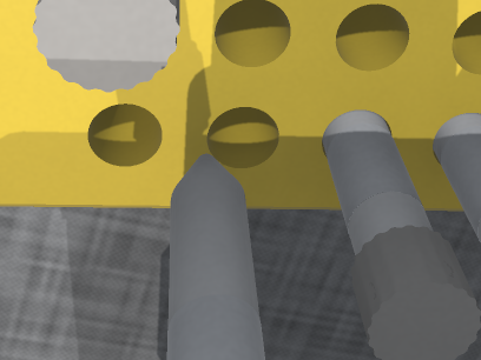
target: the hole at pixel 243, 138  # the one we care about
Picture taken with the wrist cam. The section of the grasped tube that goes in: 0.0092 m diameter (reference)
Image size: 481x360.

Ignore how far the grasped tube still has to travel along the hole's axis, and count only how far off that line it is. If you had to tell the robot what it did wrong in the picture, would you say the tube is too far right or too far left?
I'd say it's too far left.

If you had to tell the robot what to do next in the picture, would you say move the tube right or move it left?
I'd say move it right.

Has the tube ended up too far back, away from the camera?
Yes

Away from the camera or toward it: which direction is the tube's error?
Away from the camera.
